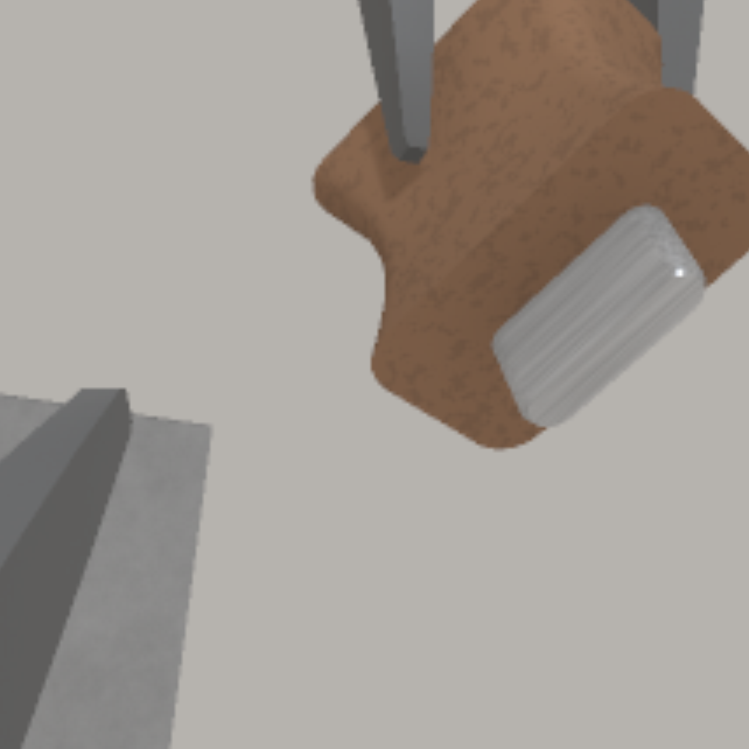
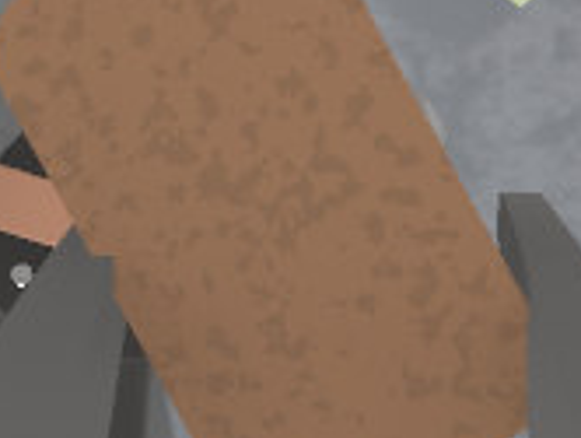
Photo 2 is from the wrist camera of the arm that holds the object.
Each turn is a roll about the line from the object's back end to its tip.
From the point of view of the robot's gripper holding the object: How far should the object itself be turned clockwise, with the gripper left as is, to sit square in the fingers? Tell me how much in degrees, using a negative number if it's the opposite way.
29
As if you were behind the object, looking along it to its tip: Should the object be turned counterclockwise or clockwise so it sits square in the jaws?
clockwise
